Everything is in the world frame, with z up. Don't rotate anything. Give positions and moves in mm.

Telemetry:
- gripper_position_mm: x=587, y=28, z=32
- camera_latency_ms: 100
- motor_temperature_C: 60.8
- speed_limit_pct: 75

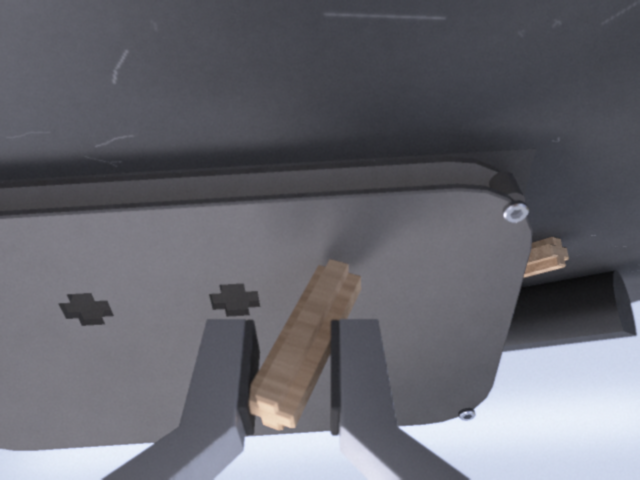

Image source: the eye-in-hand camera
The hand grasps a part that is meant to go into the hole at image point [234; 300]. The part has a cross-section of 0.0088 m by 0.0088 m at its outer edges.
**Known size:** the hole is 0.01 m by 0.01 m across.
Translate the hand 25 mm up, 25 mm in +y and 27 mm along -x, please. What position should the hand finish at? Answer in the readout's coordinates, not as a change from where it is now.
x=560, y=53, z=57
